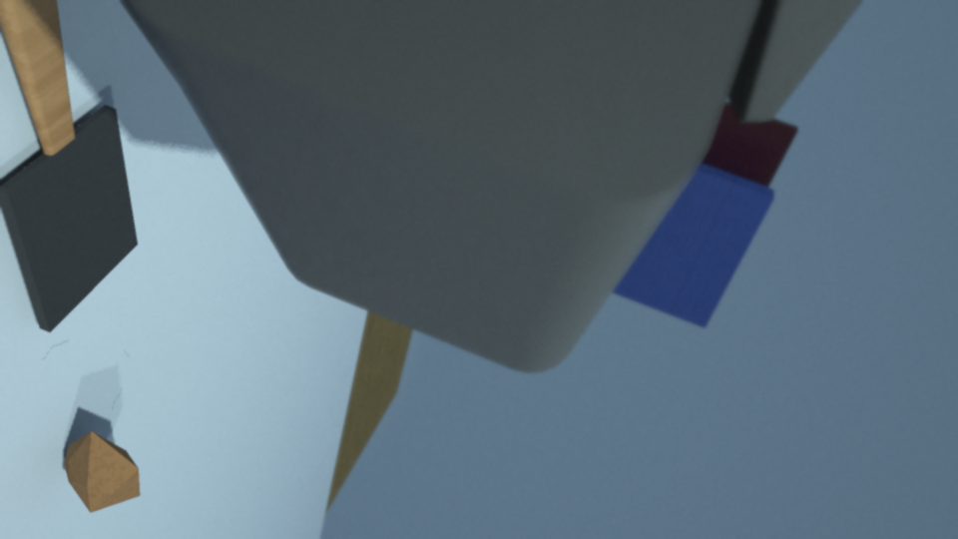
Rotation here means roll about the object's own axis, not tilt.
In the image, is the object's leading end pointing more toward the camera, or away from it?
away

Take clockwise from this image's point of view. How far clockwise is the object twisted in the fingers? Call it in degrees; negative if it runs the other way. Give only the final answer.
22

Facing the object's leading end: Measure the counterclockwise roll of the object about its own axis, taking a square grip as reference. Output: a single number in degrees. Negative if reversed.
22

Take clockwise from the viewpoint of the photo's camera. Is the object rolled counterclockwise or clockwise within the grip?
clockwise
